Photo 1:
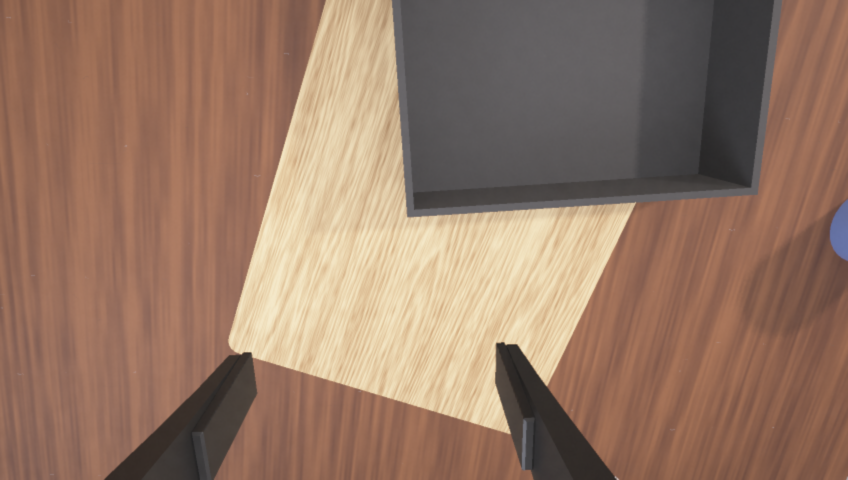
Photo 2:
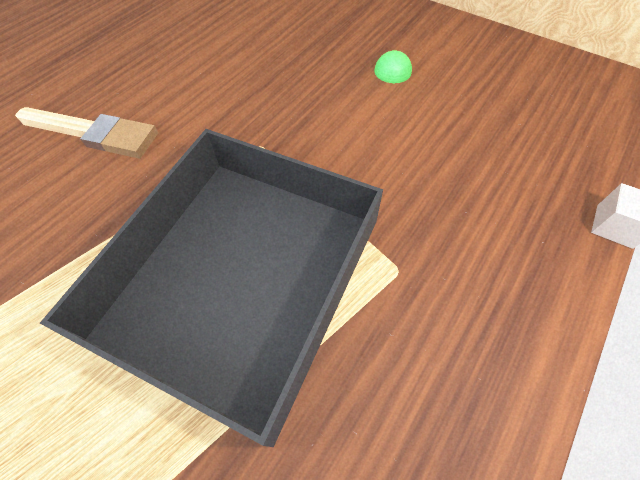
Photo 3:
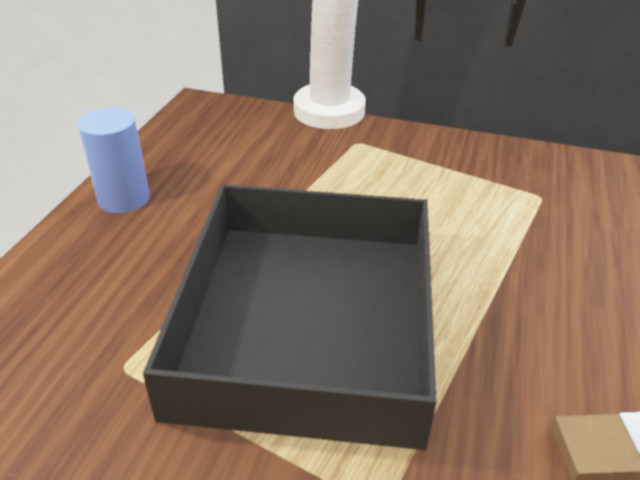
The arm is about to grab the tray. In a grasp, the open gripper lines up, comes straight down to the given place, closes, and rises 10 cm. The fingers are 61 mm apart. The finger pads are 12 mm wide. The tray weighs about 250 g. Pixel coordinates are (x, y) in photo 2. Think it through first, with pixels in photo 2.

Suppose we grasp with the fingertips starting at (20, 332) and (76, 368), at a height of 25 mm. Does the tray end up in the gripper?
Way in: clear.
Between the pads: nothing. They close 8 mm to the side of it.
Answer: No
